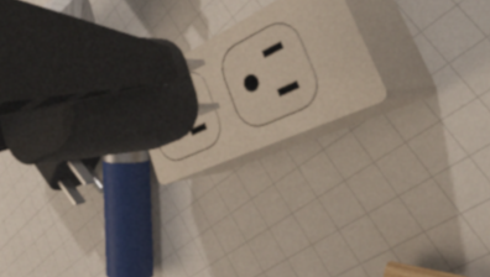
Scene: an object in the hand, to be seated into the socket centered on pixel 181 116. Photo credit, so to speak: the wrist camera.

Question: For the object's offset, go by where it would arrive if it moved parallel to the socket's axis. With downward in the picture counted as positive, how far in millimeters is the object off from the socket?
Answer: -7.0 mm
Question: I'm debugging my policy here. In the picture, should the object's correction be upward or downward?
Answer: Downward
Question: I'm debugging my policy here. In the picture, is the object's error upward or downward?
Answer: Upward
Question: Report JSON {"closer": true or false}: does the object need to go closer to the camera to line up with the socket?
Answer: {"closer": false}
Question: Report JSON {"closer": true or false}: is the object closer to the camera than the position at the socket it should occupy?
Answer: {"closer": true}
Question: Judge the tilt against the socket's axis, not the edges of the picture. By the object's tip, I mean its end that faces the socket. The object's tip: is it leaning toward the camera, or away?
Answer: away
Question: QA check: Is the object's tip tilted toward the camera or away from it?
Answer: The tip is tilted 3° away from the camera.
